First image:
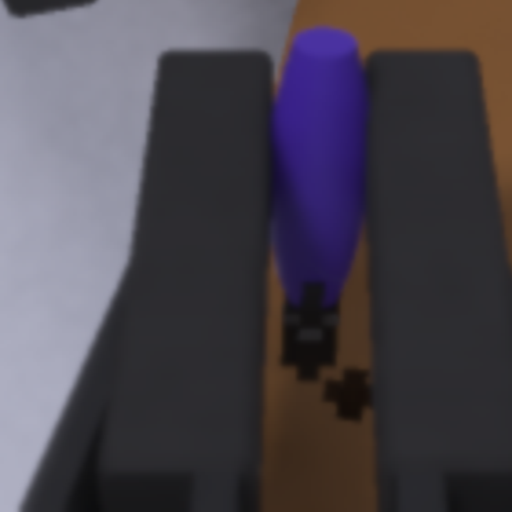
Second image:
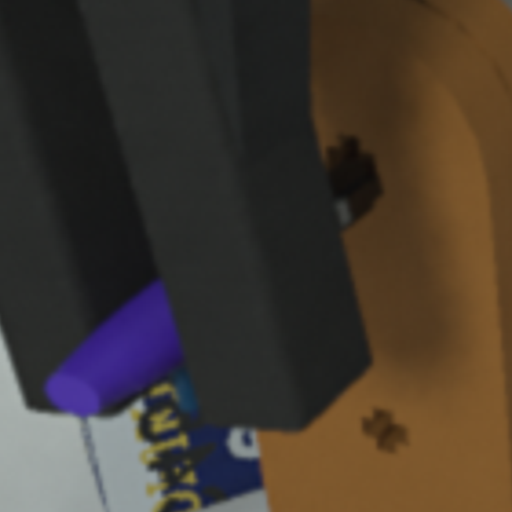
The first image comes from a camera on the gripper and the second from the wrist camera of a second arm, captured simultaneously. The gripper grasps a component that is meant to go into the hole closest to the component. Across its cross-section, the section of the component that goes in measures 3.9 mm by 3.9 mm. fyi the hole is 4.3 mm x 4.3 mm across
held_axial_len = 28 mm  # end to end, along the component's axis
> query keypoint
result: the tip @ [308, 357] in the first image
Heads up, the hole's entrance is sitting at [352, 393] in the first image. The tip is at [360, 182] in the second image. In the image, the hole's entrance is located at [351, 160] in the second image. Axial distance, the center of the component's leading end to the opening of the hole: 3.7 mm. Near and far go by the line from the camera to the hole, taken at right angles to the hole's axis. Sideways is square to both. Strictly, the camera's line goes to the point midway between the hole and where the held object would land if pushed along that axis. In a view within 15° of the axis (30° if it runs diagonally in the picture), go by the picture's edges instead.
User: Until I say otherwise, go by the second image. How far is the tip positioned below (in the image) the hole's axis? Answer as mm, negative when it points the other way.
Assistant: 1.7
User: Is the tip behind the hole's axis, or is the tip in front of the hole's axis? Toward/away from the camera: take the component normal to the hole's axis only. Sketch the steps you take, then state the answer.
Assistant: The second image: tip at [360, 182], hole at [351, 160]
The first image: tip at [308, 357], hole at [352, 393]
Let g be the gap along the axis, d the offset away from the second image's camera, and s the offset downward in the second image
s ≈ 1.7 mm
In the second image it looks 0.5 mm out along the axis: 0.68 g + 0.74 d - 0.01 s = 0.5
In the first image it looks -3.1 mm across the axis (right is positive): 0.82 d - 0.57 s = -3.1
Solving: g = 3.6 mm, d = -2.6 mm
=> In front
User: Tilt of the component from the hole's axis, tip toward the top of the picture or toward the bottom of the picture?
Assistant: Down
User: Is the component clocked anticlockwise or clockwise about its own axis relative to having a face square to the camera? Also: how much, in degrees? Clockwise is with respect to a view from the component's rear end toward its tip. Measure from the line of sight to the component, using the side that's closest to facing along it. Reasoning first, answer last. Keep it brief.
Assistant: Across its tip, its midline runs from [353, 157] to [366, 207]
Square to the camera, that would run from [343, 161] to [377, 204]
So it's rolled about 30° clockwise
=> Clockwise, 30°
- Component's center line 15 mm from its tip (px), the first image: [316, 201]
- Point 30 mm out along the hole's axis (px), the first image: [360, 60]
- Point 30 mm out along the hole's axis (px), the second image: [70, 384]
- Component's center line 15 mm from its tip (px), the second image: [225, 282]
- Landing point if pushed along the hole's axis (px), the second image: [386, 160]
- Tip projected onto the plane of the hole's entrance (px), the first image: [308, 393]
